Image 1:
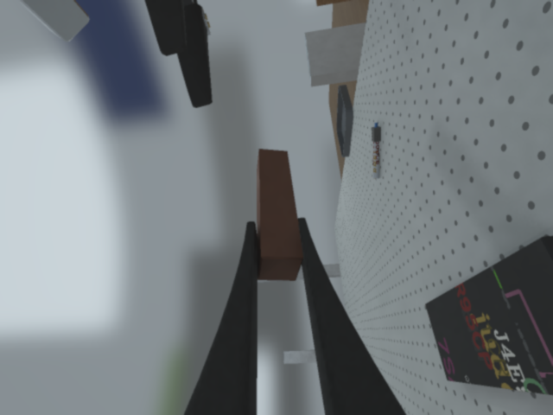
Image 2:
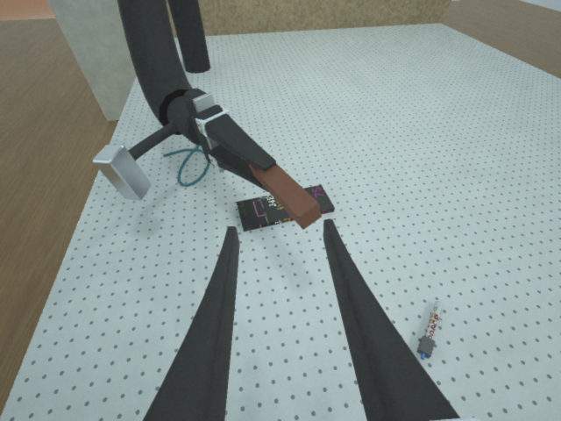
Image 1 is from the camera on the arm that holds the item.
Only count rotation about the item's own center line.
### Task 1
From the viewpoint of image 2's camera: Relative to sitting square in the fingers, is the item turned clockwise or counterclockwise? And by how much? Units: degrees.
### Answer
Counterclockwise, 10 deg
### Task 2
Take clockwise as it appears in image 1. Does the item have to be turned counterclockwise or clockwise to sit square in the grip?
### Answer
Counterclockwise
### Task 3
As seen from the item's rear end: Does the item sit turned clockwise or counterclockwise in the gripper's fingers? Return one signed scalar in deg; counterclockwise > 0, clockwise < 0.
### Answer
-10
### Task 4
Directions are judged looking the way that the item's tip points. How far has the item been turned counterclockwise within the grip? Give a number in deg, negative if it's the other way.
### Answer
-10
